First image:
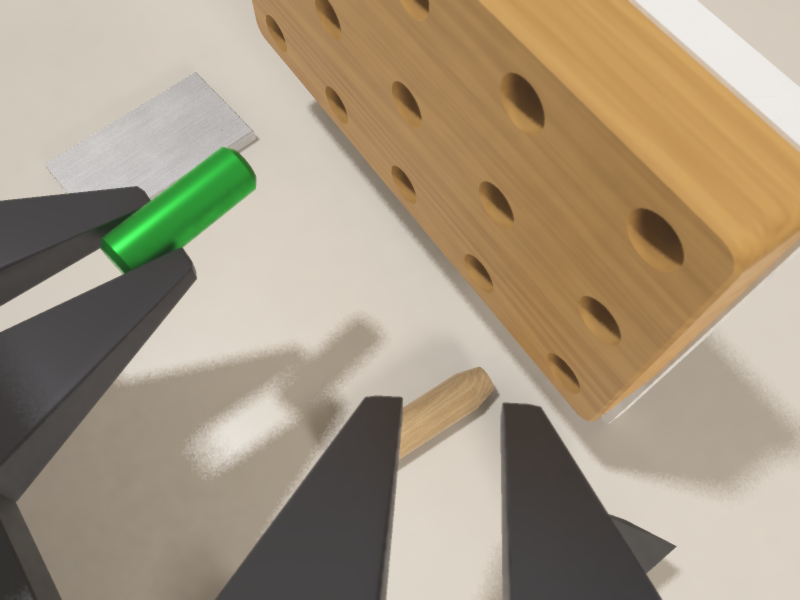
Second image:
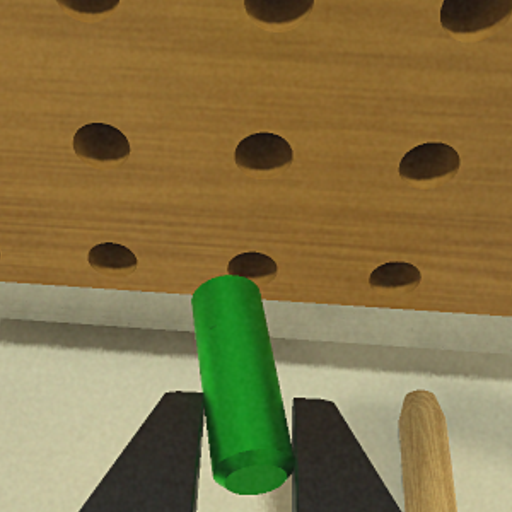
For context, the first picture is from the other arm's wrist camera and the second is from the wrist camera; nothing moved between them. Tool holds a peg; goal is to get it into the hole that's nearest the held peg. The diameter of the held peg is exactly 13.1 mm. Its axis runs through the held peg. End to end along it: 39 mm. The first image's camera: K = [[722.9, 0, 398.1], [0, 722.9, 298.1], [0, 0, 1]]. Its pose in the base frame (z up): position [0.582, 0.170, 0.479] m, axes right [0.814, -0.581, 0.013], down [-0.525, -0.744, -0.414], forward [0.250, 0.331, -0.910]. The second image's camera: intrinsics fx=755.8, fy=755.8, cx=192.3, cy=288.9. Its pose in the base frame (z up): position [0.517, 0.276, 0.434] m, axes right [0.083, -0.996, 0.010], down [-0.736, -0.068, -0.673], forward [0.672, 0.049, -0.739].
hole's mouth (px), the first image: [406, 105]
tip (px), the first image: [243, 164]
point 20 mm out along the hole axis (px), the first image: [343, 140]
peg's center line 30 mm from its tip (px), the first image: [146, 240]
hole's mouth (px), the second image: [263, 156]
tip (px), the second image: [224, 292]
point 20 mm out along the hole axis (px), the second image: [261, 214]
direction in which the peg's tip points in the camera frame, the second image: [-0.09, -0.74, 0.66]
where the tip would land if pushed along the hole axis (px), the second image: [235, 146]
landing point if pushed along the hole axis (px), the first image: [392, 82]

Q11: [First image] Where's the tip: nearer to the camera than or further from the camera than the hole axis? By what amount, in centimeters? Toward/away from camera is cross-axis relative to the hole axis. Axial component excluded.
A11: further, 0.17 cm

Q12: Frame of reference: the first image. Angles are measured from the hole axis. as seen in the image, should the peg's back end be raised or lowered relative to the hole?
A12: it should be raised.

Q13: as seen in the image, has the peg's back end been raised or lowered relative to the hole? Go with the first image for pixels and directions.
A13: it's been lowered.

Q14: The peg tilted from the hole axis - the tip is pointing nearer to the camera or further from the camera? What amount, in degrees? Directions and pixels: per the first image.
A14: further, 5°
